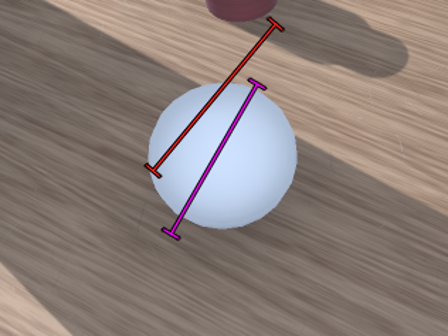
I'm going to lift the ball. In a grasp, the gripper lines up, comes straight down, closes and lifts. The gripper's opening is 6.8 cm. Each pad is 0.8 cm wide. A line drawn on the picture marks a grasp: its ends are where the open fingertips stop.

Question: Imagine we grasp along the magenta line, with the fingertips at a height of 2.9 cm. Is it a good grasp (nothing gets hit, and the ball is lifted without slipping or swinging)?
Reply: Yes.
